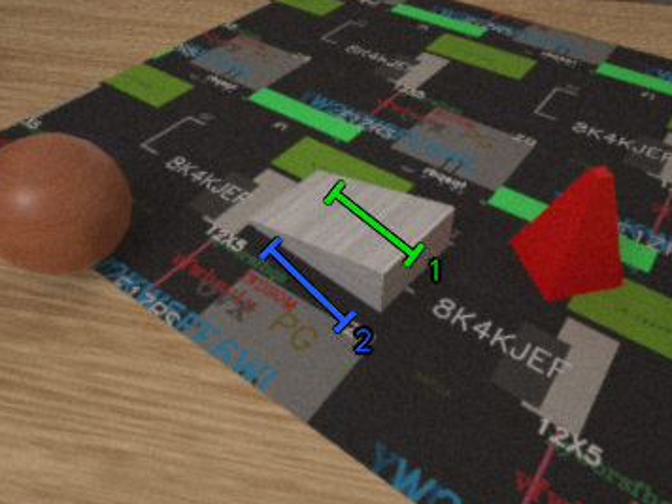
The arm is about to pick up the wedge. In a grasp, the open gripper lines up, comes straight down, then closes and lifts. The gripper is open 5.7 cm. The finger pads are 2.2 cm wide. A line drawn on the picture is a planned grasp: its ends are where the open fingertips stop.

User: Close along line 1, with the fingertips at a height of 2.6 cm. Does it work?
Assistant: No
